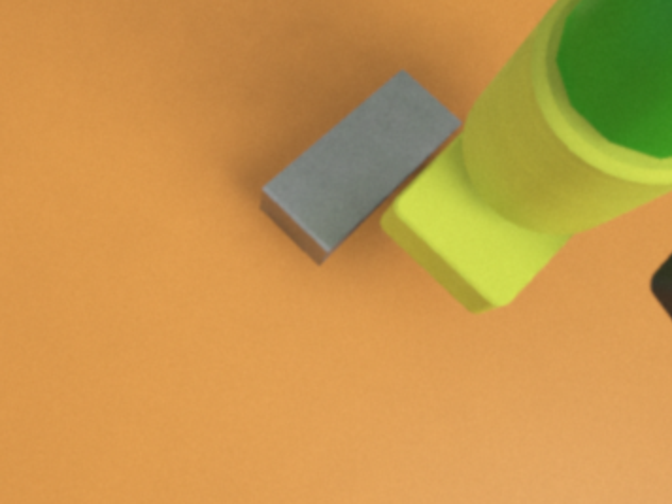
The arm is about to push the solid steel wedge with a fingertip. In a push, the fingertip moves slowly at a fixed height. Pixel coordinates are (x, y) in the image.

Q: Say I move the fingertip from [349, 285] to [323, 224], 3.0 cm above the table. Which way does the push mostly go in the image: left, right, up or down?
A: up

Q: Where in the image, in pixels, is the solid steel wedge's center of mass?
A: [344, 179]

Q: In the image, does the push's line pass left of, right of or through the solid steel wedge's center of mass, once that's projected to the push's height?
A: Left of it

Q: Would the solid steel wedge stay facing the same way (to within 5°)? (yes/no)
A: no
